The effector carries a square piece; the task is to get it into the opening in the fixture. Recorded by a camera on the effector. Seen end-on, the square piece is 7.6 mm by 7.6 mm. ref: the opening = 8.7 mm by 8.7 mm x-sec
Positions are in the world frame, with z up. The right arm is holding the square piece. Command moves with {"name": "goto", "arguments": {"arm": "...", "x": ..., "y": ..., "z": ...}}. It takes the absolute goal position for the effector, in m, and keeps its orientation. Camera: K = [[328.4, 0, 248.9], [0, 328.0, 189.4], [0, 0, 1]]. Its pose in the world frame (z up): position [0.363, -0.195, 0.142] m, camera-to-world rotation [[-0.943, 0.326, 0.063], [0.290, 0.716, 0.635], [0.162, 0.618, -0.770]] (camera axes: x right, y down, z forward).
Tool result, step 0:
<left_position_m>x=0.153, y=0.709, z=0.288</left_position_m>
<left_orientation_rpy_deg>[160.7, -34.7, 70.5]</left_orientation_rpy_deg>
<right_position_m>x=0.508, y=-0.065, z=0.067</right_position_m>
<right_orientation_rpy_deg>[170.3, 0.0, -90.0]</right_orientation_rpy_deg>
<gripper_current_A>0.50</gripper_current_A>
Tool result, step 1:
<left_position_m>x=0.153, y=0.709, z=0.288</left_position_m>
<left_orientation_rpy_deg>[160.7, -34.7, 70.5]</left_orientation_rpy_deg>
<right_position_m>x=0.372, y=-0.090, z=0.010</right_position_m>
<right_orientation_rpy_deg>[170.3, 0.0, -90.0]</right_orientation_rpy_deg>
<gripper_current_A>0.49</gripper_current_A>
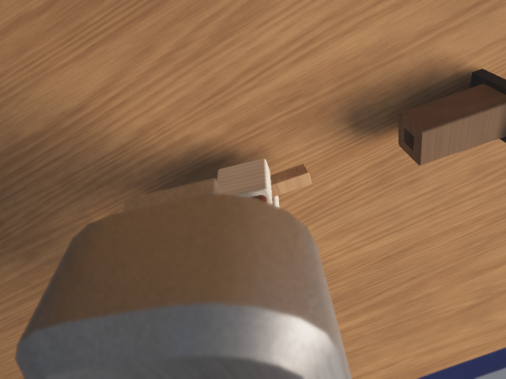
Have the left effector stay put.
{"name": "goto", "arguments": {"arm": "left", "x": 0.153, "y": 0.709, "z": 0.288}}
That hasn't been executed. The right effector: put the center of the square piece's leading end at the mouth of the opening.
{"name": "goto", "arguments": {"arm": "right", "x": 0.321, "y": -0.090, "z": 0.010}}
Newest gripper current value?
0.49 A
